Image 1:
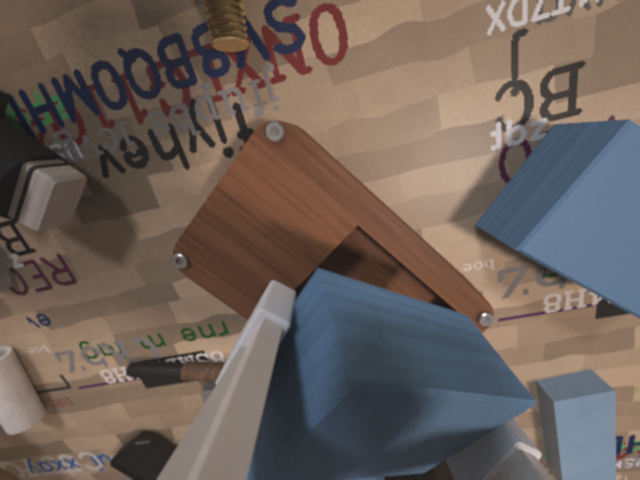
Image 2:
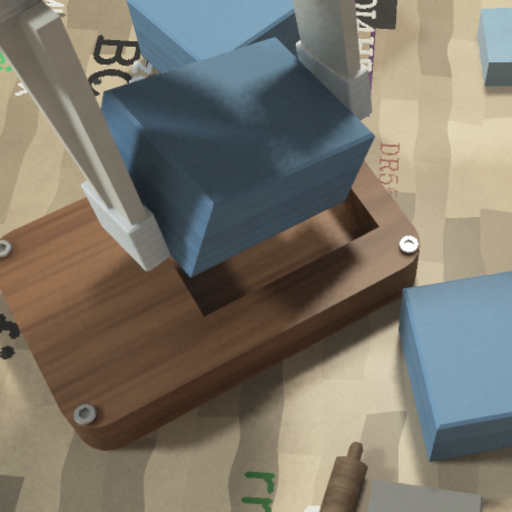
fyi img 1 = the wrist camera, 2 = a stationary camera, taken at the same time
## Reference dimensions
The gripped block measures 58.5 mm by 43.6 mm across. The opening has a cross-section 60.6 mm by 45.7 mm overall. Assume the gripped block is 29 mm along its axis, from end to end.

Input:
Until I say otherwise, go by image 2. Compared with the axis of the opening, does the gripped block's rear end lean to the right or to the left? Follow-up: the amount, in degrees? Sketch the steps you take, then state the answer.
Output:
Leading end at (223,186)
20 mm back along its center line: (239,136)
If it were straight, that would be at (214,143)
The difference has a component of 25.4 px to the right
At about 3.75 px/mm, that's 25.4 / 3.75 = 6.8 mm
Its rear end leans asin(6.8 / 20) = 20° that way, so its leading end points to the left
Final answer: right, 20°
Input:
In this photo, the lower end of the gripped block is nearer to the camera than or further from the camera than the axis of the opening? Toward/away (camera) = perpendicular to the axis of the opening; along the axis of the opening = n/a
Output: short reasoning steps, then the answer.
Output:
Image 2: leading end at (223,186), opening at (258,216)
Image 1: leading end at (361,338), opening at (373,311)
Let g be the gap along the axis, d the offset away from image 2's camera, and s the offset to the right in image 2
s ≈ -8.5 mm
In image 2 it looks 9.7 mm out along the axis: 0.55 g + 0.83 d + 0.02 s = 9.7
In image 1 it looks 7.6 mm out along the axis: 0.59 g - 0.22 d + 0.78 s = 7.6
Solving: g = 22.9 mm, d = -3.3 mm
Final answer: nearer
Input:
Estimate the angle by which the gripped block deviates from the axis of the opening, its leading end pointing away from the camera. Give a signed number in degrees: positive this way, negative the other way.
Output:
-6
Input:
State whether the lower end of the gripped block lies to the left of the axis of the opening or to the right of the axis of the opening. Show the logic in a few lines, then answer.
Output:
Leading end at (223,186), opening at (258,216)
Gap along the axis ≈ 22.8 mm
Pushed straight in, it lands at (232,229)
Its miss has a component of 27.6 px to the left
Scale that way ≈ 3.26 px/mm
Offset = 27.6 / 3.26 = 8.5 mm
Final answer: left
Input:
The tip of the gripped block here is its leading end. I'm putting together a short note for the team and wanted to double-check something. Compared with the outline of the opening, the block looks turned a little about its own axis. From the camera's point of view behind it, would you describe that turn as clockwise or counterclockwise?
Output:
Counterclockwise
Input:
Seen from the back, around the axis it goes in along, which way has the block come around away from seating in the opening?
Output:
Counterclockwise
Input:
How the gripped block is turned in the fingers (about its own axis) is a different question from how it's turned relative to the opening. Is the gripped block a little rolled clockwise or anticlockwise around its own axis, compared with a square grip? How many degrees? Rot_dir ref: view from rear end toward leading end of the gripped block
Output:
0°
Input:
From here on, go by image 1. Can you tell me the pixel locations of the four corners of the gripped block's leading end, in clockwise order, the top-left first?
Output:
(318,269), (461,314), (387,381), (252,365)
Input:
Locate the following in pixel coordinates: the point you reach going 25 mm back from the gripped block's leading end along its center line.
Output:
(393,425)
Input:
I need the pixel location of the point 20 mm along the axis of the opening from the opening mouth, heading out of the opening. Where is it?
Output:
(380,347)
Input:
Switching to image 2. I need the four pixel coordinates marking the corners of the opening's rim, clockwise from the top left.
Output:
(137,205), (306,126), (379,226), (204,316)
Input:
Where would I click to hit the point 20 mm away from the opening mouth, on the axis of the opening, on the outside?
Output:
(252,178)
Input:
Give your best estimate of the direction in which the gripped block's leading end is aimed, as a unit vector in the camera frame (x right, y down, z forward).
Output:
[-0.34, 0.58, 0.74]
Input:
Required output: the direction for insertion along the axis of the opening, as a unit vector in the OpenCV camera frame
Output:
[-0.03, 0.47, 0.88]
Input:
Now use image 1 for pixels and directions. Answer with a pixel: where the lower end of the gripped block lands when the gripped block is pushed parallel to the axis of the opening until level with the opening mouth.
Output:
(356,299)
